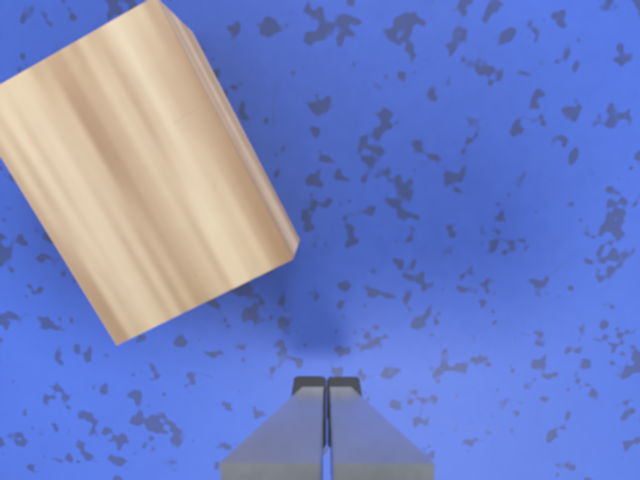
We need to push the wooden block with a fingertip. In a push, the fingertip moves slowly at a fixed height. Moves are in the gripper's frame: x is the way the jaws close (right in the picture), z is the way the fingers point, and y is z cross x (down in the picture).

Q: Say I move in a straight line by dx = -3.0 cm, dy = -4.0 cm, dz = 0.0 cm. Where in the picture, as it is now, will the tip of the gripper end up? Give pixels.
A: (193, 224)

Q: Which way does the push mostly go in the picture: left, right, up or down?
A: up

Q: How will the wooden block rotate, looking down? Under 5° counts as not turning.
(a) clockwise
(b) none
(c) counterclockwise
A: b
